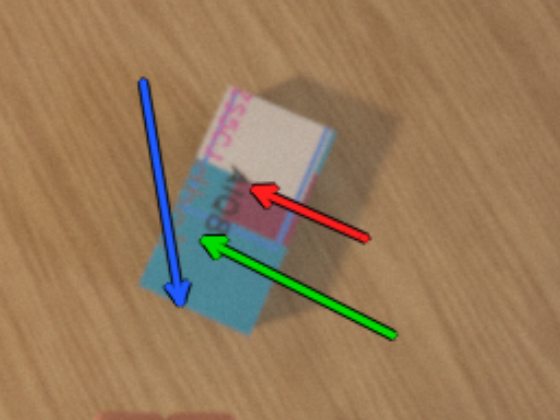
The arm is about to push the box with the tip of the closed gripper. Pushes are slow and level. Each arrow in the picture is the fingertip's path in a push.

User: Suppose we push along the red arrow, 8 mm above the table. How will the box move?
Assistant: It slides, and turns counterclockwise by about 20° (seen from above).
